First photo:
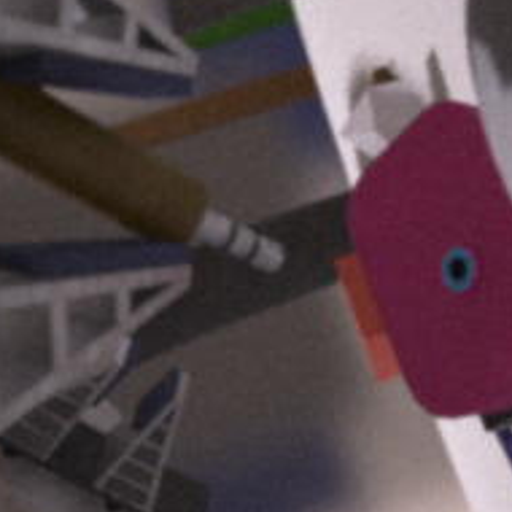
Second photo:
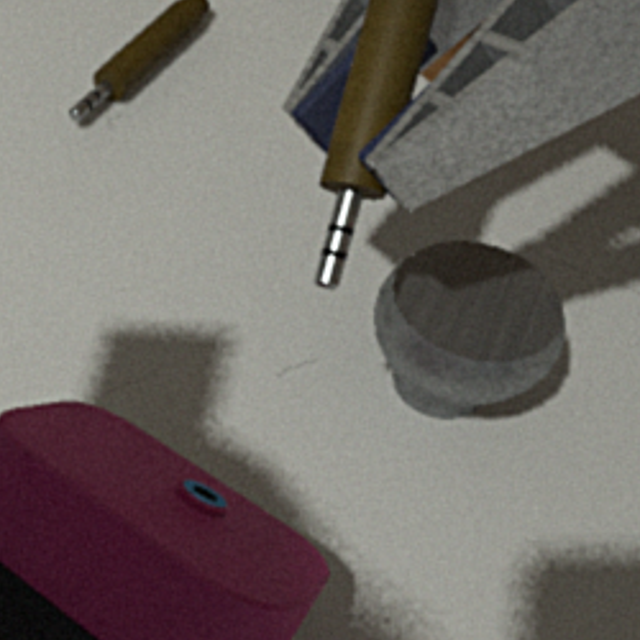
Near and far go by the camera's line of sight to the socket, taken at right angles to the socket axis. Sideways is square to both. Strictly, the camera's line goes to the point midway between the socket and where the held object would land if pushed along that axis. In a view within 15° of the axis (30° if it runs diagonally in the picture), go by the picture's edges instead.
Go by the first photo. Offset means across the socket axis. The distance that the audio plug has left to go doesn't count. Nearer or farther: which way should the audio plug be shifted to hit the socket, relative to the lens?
Farther

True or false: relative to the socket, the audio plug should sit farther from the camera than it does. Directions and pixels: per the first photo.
True

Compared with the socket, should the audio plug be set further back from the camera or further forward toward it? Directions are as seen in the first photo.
Further back

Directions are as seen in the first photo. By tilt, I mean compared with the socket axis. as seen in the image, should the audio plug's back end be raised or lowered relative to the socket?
it should be lowered.

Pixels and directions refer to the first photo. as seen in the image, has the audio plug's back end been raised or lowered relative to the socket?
it's been raised.
